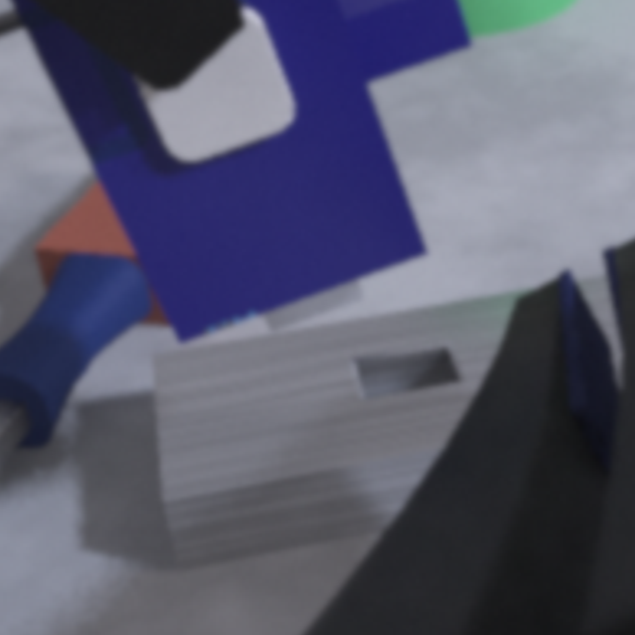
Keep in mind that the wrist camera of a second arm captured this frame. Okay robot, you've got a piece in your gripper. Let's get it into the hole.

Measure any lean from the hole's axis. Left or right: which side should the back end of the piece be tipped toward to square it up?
Right

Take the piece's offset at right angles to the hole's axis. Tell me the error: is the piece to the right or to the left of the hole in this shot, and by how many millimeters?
To the left, 8.4 millimeters

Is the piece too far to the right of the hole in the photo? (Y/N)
N

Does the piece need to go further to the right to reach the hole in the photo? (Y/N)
Y

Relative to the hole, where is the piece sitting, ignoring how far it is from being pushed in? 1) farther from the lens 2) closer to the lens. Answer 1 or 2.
2
